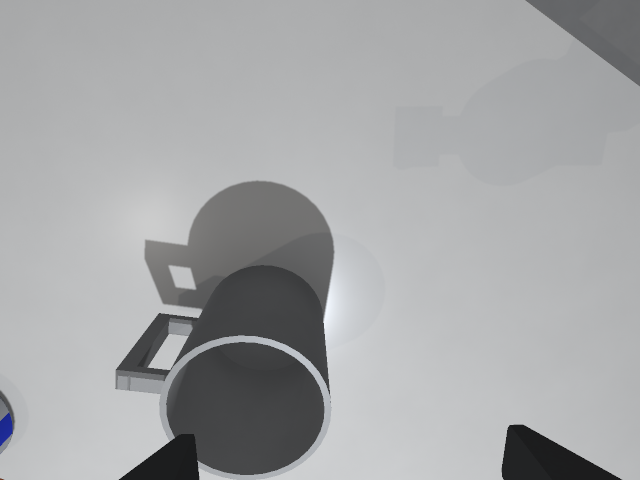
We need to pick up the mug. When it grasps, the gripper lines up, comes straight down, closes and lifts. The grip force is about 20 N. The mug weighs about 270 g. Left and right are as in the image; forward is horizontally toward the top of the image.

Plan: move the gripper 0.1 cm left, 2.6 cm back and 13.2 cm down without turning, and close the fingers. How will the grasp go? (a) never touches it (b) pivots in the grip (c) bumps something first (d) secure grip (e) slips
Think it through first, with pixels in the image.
Open fingertips: (259, 309) and (388, 307)
Their height above the table: 6.7 cm
Way in: a finger hits the mug at (251, 343).
Answer: c

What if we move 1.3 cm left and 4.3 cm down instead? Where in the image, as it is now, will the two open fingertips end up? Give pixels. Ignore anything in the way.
(190, 357) and (407, 352)

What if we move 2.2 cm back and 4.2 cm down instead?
(233, 412) and (441, 406)

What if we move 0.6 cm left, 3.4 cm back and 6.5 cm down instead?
(230, 400) and (407, 395)

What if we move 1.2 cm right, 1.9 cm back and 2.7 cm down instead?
(265, 438) and (495, 431)

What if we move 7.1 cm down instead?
(242, 318) and (423, 315)

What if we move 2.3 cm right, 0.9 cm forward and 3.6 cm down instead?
(298, 341) and (526, 336)
